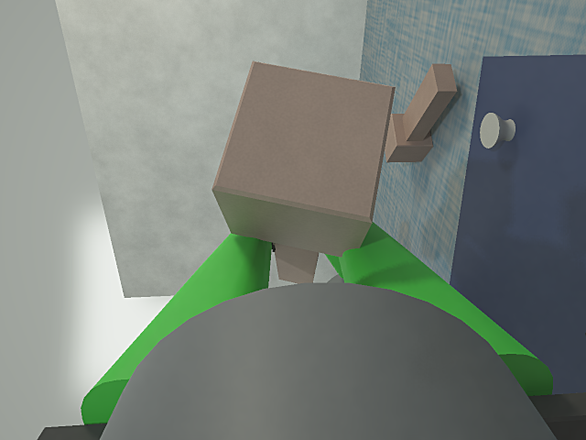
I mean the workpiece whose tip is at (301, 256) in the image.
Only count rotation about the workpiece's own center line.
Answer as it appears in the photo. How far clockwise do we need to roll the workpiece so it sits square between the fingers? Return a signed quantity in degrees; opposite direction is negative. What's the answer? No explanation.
-16
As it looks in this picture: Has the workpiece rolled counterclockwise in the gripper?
No
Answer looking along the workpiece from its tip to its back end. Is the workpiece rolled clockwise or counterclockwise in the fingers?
Counterclockwise
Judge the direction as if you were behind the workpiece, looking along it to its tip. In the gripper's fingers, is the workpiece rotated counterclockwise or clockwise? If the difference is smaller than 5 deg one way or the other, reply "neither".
Clockwise
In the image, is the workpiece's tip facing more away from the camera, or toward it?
Away
